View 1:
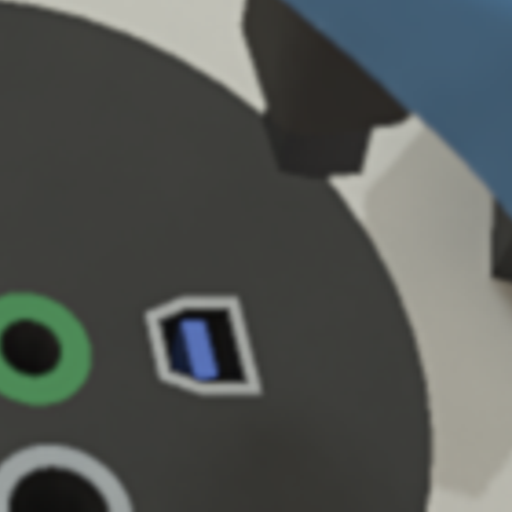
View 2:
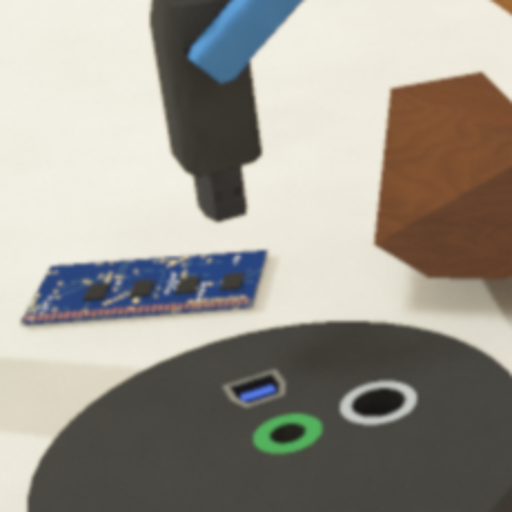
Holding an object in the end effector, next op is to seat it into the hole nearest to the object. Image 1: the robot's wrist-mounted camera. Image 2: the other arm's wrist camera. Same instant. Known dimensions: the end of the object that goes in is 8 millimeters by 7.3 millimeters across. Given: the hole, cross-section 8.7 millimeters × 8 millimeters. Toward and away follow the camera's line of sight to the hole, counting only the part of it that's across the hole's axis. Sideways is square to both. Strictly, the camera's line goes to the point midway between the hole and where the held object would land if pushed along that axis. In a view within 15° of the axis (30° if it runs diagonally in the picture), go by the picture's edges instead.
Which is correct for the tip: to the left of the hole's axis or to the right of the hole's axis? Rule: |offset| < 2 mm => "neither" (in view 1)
right
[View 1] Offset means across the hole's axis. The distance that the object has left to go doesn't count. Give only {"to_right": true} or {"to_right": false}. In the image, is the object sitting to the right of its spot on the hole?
{"to_right": true}
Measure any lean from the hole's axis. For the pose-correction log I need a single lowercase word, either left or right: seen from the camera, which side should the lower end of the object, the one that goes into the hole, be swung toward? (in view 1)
left
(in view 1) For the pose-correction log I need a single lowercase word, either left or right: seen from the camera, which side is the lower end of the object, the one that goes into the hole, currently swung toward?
right
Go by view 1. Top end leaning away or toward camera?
toward
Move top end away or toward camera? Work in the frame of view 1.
away
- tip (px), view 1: (309, 143)
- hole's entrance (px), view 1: (200, 345)
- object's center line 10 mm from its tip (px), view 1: (322, 80)
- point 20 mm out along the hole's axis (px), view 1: (240, 243)
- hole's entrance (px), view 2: (257, 389)
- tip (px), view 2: (225, 210)
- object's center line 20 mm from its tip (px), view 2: (211, 117)
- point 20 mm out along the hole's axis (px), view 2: (241, 301)
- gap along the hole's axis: 38 mm
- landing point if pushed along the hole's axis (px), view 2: (256, 382)
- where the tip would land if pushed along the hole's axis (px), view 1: (226, 350)
